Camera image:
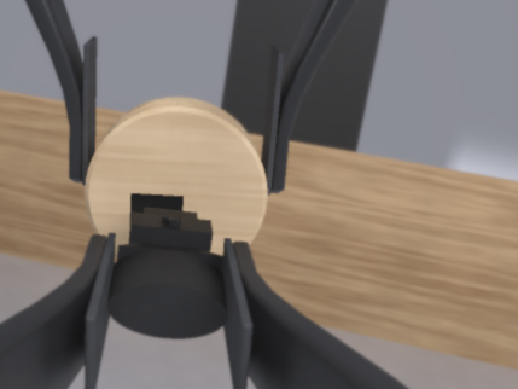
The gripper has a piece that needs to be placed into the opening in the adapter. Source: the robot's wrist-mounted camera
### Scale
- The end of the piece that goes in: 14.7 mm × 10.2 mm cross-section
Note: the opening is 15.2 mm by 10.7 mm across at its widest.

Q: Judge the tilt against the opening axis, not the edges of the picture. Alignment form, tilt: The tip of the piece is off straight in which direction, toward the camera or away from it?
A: The tip is off straight by 2° away from the camera.
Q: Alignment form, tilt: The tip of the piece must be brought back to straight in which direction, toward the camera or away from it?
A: The tip must be brought back 2° toward the camera.
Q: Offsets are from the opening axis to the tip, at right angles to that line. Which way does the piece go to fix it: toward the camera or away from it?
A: Toward the camera, 1.6 mm.
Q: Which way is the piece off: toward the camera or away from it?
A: Away from the camera, 1.6 mm.
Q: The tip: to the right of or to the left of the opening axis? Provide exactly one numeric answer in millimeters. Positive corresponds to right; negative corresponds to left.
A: 3.9
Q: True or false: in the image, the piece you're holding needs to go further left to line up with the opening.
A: True
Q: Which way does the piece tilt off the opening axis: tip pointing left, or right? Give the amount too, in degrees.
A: 1° left
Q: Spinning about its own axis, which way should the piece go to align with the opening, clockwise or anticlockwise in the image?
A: It should go anticlockwise.
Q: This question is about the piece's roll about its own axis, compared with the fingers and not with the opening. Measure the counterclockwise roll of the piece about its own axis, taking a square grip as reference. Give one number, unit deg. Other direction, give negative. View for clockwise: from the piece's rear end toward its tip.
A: -3
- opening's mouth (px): (156, 212)
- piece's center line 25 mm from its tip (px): (168, 261)
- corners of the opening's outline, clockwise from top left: (130, 193), (183, 195), (181, 230), (129, 228)
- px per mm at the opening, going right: 3.5
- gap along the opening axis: 5.7 mm
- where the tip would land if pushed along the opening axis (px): (169, 218)
